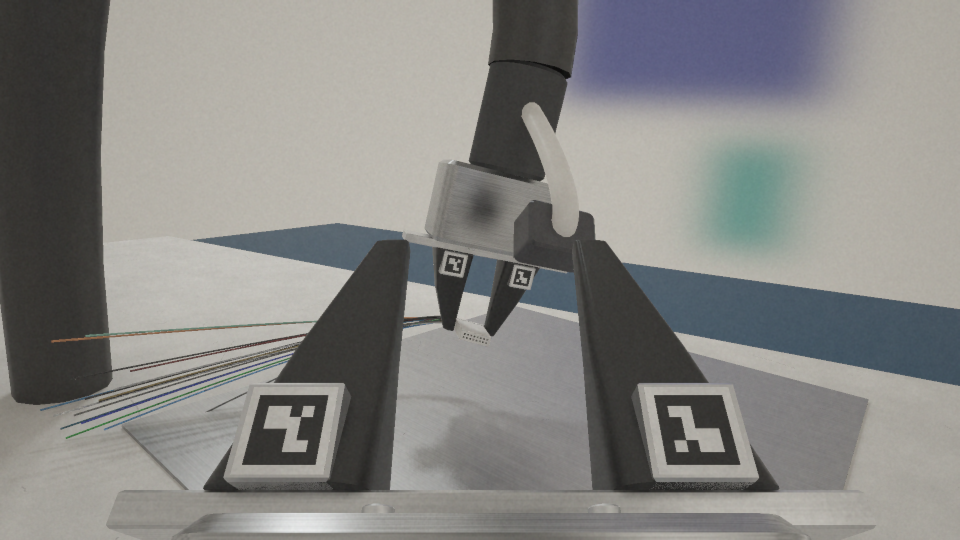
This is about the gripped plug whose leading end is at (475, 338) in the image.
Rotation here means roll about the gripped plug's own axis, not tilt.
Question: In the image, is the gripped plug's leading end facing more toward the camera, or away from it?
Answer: toward

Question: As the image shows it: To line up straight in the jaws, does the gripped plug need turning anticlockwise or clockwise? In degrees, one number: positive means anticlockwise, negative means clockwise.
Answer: +5.7

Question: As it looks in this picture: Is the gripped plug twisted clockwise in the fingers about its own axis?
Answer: yes
